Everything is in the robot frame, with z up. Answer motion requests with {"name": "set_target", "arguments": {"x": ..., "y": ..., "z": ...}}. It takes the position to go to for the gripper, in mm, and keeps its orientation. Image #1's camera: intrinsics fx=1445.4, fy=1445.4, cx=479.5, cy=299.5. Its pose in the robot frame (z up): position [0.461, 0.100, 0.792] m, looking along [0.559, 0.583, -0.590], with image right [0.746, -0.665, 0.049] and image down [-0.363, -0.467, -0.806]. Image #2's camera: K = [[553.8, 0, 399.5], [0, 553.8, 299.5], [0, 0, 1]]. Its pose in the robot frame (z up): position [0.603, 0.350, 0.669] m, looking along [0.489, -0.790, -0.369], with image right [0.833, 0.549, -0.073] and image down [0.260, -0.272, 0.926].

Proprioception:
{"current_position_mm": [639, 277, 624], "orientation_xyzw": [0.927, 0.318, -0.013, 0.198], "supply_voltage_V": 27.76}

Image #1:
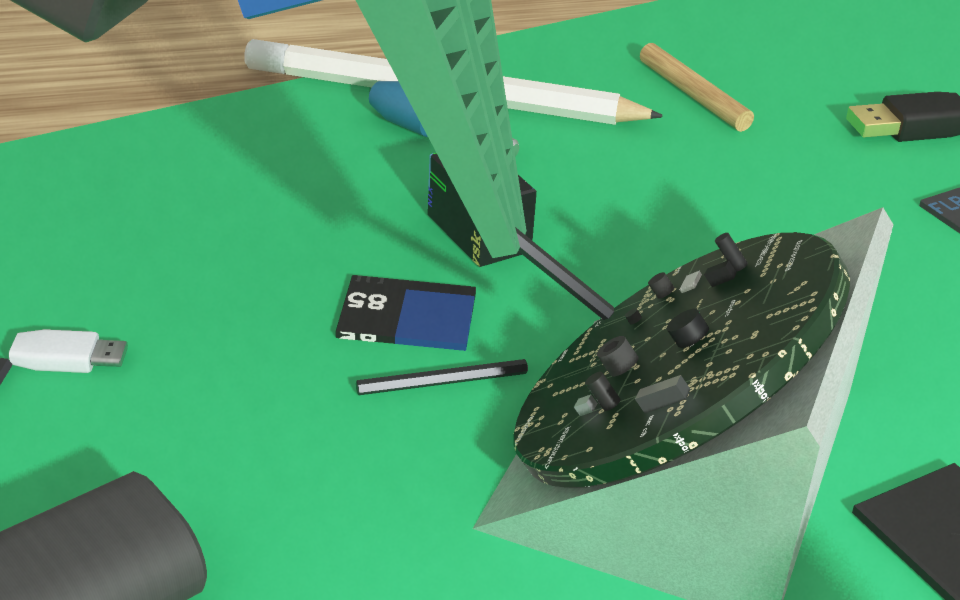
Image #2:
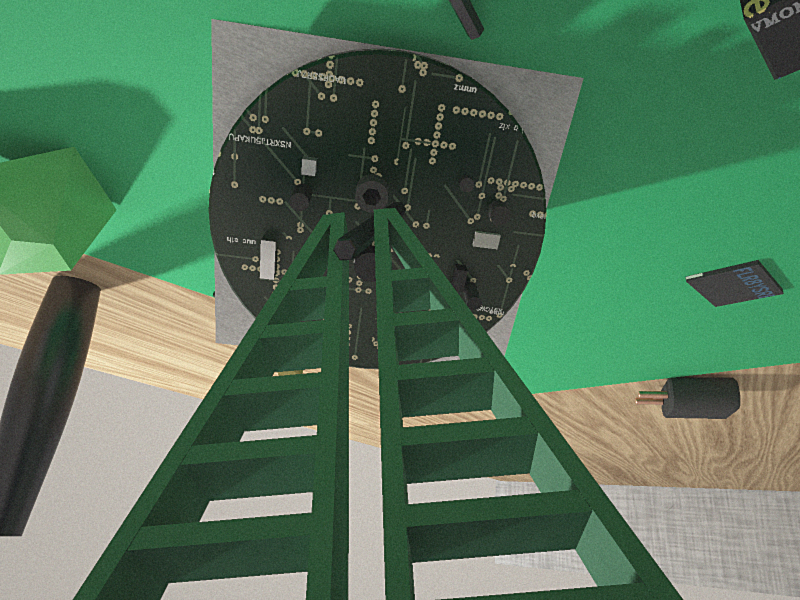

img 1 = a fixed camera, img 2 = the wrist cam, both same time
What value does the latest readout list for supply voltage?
27.76 V
